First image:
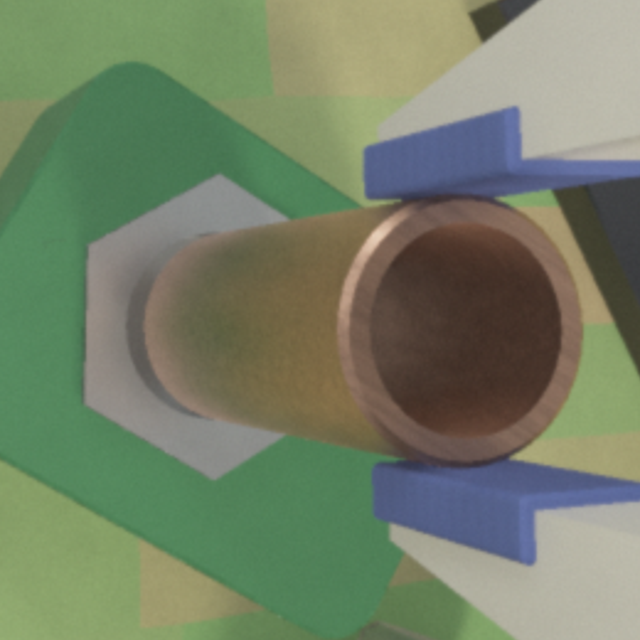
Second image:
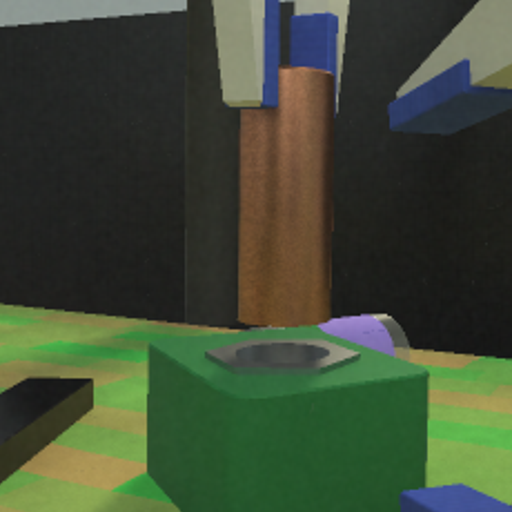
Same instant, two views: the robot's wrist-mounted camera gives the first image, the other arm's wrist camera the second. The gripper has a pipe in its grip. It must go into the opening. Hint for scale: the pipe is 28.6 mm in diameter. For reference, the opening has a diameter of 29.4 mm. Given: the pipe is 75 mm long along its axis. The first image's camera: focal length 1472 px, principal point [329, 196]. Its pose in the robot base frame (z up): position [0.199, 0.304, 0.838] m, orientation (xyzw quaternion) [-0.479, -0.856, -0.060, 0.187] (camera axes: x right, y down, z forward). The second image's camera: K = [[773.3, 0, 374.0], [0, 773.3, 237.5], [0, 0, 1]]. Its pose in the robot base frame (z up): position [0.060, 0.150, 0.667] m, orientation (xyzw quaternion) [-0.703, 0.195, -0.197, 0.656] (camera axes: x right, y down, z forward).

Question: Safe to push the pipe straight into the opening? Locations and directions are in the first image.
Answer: Yes. It's lined up and straight, so push it straight in.
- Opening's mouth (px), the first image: [217, 325]
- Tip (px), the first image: [236, 326]
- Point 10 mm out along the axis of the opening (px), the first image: [237, 325]
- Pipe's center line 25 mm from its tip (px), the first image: [295, 327]
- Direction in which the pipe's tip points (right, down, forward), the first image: [-0.38, 0.08, 0.92]
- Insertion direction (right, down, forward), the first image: [-0.38, 0.08, 0.92]
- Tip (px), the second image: [284, 318]
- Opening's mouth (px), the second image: [282, 352]
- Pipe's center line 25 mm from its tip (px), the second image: [285, 238]
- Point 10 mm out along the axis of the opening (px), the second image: [283, 320]
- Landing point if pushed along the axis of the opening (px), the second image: [283, 352]
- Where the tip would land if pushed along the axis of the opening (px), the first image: [215, 325]
